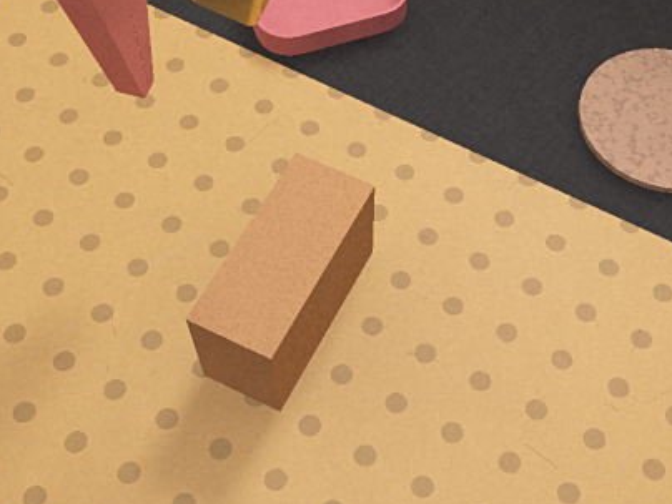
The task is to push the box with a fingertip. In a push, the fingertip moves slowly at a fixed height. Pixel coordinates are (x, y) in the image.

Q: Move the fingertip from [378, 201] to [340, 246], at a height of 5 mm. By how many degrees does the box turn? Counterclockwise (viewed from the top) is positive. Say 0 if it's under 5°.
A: 0
